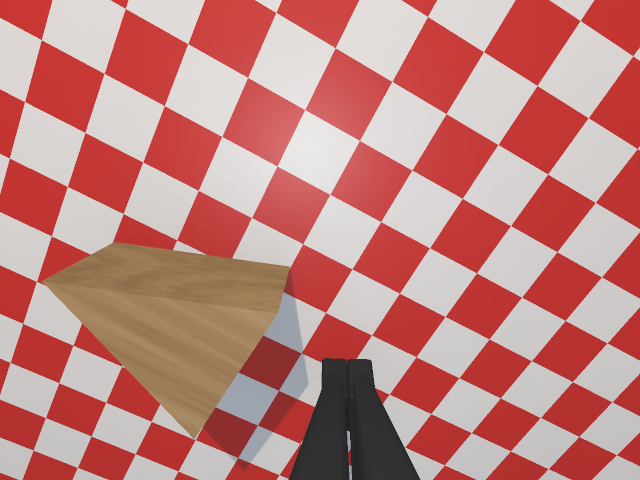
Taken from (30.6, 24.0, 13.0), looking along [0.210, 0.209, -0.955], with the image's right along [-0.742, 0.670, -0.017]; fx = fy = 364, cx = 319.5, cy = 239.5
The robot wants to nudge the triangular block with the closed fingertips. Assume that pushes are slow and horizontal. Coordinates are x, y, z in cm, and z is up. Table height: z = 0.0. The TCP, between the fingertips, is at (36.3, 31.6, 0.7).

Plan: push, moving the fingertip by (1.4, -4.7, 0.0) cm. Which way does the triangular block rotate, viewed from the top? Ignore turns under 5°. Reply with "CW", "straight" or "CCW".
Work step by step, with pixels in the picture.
The push goes from (345, 376) to (236, 318).
In the picture, it goes mostly left.
The center of mass is at (194, 318). Projected to the push's height, it's at (204, 303).
The push's line passes through the center of mass.
Pushing left, through the center of mass, slides it with almost no turn.
Answer: straight

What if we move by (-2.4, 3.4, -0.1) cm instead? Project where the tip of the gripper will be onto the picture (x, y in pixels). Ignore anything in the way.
(443, 395)
